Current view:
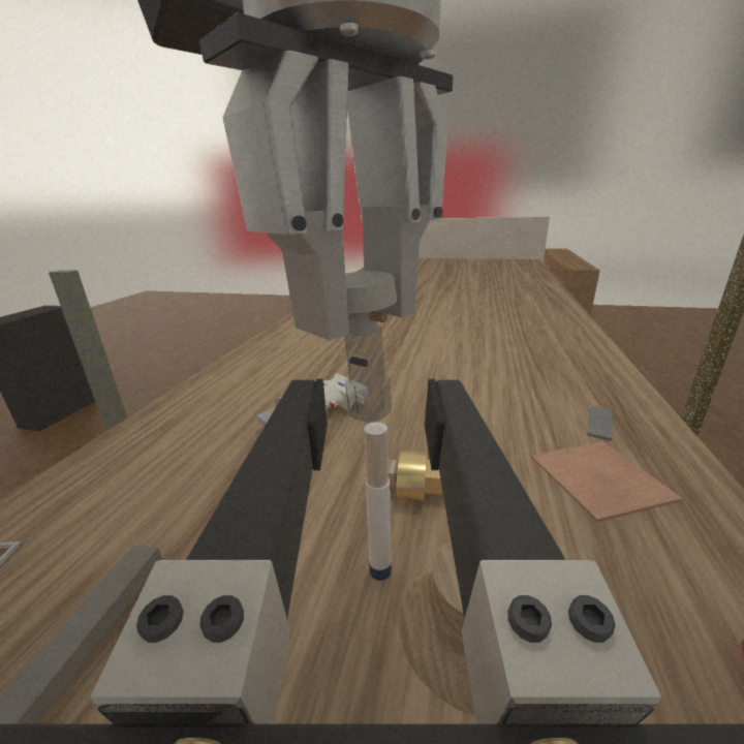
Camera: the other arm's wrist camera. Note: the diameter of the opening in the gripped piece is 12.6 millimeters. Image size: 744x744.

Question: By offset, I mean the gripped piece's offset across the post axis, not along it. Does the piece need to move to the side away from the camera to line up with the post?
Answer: Yes
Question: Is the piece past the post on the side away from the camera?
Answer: No
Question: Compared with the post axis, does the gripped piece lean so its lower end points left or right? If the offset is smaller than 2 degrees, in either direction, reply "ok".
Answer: right
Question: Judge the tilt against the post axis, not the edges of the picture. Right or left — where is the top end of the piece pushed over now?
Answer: It is pushed over to the left.
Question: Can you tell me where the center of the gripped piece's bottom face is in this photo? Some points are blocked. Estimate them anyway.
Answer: (370, 410)
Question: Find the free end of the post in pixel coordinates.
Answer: (375, 428)
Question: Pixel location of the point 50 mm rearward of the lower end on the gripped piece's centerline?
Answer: (361, 310)
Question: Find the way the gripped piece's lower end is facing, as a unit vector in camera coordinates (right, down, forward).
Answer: [0.07, 0.89, 0.44]
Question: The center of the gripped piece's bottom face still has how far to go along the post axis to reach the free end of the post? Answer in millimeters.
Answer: 12.5 mm
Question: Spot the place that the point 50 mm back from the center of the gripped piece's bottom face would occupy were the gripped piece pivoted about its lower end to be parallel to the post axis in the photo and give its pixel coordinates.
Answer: (366, 309)
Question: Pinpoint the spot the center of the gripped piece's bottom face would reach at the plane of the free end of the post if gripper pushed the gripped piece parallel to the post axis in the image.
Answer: (370, 432)
